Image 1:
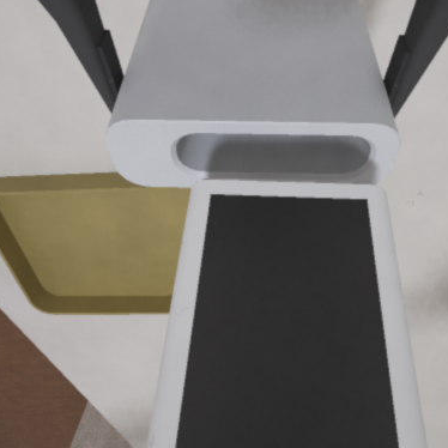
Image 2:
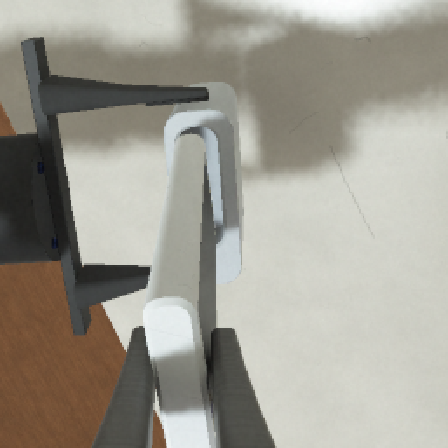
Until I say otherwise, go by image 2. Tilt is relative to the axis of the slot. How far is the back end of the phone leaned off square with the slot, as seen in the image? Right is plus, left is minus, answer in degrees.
4°

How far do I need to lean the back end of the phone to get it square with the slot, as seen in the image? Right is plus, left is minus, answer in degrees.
-4°

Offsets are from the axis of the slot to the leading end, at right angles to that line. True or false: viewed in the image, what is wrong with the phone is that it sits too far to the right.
False

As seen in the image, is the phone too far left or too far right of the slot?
Too far left

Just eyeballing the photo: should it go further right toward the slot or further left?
It should go further right.

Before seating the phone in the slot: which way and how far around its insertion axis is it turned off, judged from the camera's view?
counterclockwise 2°

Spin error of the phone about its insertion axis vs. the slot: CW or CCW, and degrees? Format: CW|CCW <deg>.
CCW 2

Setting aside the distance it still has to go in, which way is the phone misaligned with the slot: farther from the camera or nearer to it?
Nearer

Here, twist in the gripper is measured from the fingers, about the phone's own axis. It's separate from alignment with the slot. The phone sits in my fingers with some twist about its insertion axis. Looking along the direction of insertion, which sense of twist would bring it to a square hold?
Clockwise

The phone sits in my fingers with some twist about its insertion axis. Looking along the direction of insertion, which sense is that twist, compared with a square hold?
Counterclockwise

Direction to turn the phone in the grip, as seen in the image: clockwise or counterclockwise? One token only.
clockwise

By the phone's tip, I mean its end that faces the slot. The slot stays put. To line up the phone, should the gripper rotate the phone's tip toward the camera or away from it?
Rotate the tip 2° away from the camera.

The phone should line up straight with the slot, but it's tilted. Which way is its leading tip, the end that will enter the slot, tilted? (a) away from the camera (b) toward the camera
b
